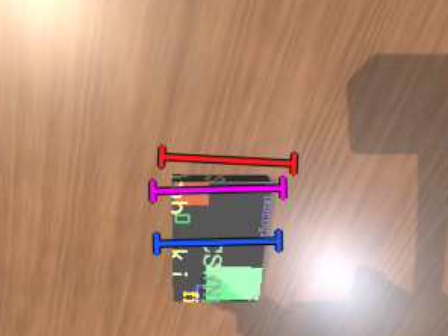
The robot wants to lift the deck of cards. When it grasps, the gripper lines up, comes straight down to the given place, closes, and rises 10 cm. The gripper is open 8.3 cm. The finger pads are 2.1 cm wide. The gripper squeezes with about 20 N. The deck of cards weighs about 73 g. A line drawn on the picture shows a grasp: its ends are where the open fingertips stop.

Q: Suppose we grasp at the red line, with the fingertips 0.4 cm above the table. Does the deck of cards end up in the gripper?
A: No.
